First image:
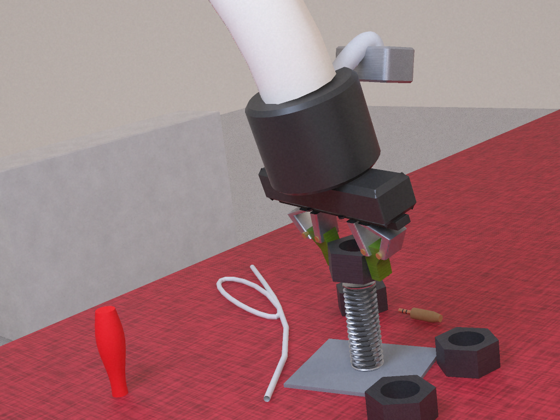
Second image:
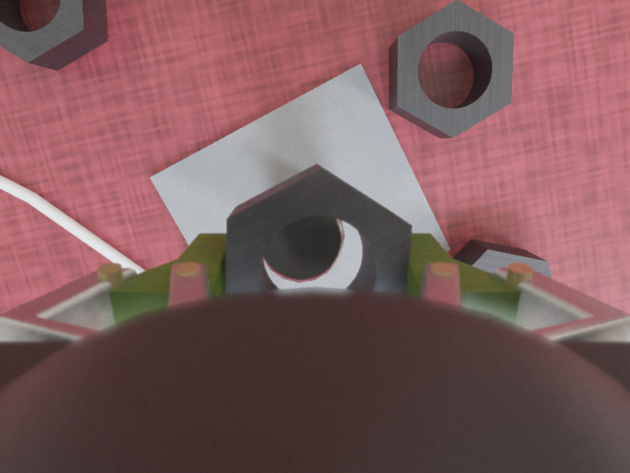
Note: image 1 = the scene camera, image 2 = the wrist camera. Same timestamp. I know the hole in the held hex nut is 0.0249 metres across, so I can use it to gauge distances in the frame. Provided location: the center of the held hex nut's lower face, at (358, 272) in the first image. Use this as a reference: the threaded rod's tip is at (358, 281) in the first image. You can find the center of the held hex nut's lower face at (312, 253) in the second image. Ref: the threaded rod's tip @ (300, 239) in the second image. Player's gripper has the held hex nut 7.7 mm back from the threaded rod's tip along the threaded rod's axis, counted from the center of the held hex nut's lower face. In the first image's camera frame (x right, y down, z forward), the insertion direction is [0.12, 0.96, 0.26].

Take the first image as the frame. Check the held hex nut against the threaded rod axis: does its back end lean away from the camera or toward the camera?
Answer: Toward
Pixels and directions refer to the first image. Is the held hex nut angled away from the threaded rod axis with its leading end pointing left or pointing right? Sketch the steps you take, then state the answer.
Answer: Leading end at (358, 272)
20 mm back along its center line: (357, 245)
If it were straight, that would be at (356, 245)
The difference has a component of 1.0 px right
At about 1.47 px/mm, that's 1.0 / 1.47 = 0.7 mm
Its back end leans asin(0.7 / 20) = 2° that way, so its leading end points left
Final answer: Left
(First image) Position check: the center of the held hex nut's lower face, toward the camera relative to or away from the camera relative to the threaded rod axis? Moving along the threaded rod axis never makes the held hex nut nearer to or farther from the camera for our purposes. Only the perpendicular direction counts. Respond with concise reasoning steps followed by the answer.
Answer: Leading end at (358, 272), threaded rod at (358, 281)
Gap along the axis ≈ 7.7 mm
Pushed straight on, it lands at (359, 283)
Its miss has a component of 1.9 px toward the camera
Scale that way ≈ 0.49 px/mm
Offset = 1.9 / 0.49 = 3.9 mm
Final answer: Toward
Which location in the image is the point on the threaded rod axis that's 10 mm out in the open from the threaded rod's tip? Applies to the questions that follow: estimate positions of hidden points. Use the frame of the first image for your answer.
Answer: (357, 267)
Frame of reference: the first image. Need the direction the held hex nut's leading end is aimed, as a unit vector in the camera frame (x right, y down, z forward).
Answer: [0.09, 0.95, 0.30]
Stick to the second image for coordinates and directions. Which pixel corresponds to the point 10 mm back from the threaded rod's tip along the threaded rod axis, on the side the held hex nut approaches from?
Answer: (299, 247)
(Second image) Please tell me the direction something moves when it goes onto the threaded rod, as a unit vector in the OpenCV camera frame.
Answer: [0.00, -0.18, 0.98]
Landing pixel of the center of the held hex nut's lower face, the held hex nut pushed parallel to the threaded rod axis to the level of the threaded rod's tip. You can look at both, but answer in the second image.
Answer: (313, 246)
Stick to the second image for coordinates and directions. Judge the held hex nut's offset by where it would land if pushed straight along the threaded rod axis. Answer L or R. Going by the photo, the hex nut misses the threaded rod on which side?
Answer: R
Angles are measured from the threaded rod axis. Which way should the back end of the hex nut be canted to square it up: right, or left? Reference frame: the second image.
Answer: It should be canted left.
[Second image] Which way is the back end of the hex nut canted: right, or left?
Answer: It's canted right.
